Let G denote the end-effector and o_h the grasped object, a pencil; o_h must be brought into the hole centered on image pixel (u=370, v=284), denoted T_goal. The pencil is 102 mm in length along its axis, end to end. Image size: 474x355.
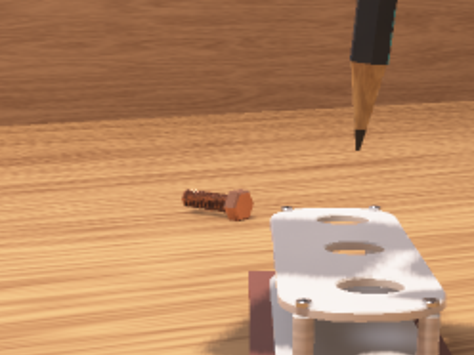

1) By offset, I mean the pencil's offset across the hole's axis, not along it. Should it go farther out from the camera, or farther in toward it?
Farther out from the camera, 15.1 mm.

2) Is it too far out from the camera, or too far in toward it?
Too far in toward the camera, 15.1 mm.

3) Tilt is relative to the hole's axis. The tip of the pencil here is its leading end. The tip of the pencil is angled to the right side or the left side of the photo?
It is angled to the left side.

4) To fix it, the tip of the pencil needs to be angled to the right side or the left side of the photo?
It needs to be angled to the right side.

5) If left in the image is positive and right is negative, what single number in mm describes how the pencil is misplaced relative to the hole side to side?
+4.2 mm

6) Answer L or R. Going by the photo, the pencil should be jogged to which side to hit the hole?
R
